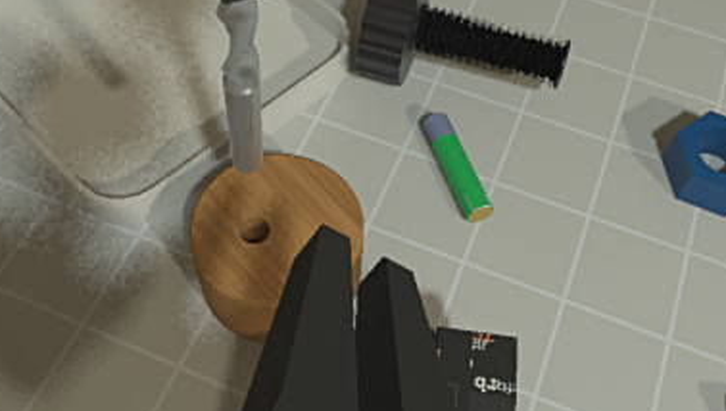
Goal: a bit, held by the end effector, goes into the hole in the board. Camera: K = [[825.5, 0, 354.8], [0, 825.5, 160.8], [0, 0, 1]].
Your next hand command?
Tilt the bit's upper end 9.5 deg further from the camera, pivoting on its lower end. Shift the bit 0.7 mm to the left and 1.1 mm further from the camera. Then slide it straight in.
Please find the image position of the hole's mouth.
[254, 230]
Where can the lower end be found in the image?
[247, 160]
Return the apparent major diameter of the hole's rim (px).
32
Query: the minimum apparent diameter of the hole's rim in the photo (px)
27
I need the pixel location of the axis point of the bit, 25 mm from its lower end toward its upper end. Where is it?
[244, 118]
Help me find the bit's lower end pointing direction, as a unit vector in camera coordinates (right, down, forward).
[-0.09, 0.41, 0.91]
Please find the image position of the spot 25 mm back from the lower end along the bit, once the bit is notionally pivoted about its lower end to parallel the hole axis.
[239, 104]
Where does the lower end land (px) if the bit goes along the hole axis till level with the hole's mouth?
[257, 233]
